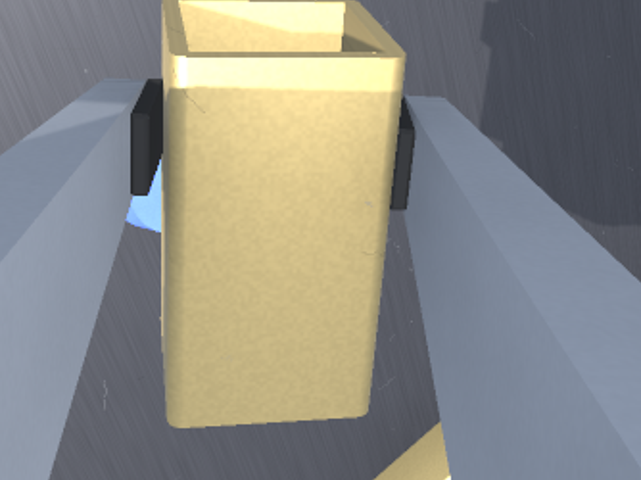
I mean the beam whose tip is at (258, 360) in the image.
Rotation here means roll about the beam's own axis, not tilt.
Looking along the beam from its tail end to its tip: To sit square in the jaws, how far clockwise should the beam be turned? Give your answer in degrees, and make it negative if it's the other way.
10
